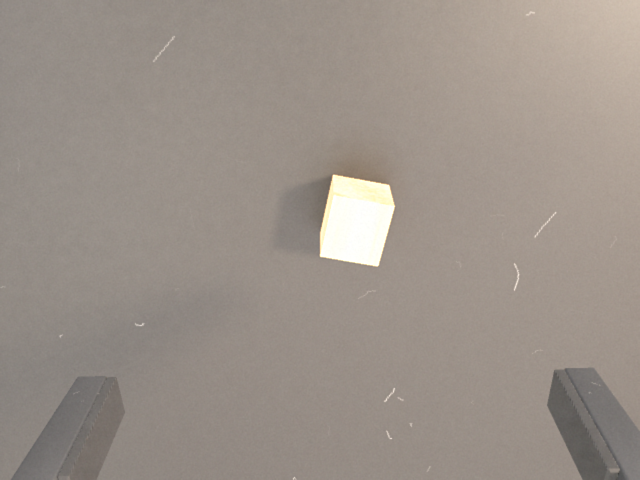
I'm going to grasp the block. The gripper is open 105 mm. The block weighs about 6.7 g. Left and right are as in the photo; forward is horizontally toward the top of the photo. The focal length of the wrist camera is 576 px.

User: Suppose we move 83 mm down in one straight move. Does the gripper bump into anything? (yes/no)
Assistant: no

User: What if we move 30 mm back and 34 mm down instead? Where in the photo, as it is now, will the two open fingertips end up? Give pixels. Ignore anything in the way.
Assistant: (168, 391) and (496, 386)

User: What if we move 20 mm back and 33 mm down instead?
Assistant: (164, 368) and (501, 362)
